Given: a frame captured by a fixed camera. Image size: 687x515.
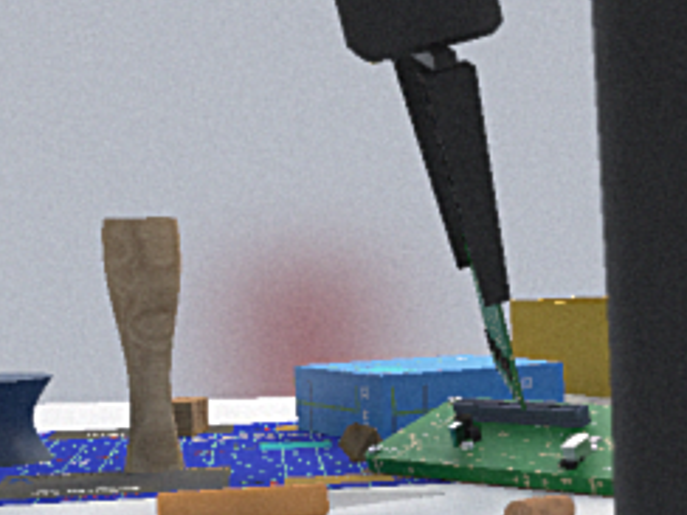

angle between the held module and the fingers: 0°
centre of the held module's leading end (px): (509, 387)
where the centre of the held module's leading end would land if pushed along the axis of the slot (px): (514, 405)
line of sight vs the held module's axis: 72°
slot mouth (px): (518, 404)
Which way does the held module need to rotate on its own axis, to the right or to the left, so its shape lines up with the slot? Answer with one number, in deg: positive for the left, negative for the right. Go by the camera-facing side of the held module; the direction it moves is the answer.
-41
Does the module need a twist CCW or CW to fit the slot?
It needs a 41° twist CCW.
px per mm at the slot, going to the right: 2.5
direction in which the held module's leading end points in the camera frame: [0.21, 0.90, 0.37]
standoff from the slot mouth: 7.7 mm
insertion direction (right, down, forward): [0.21, 0.90, 0.37]
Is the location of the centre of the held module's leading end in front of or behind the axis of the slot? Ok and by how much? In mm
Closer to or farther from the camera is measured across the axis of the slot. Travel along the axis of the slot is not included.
Can't tell exactly from this view: somewhere between 12.0 mm in front and 3.0 mm behind. I'd look again from closer, or from another side.
